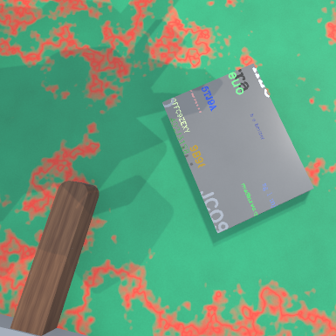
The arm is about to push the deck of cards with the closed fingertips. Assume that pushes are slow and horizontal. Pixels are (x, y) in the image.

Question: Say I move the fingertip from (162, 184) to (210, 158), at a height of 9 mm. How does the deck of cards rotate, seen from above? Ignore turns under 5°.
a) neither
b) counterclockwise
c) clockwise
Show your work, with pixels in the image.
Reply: In the image, it goes mostly right.
The center of mass is at (238, 147).
The push's line passes through the center of mass.
Pushing right, through the center of mass, slides it with almost no turn.
Answer: a
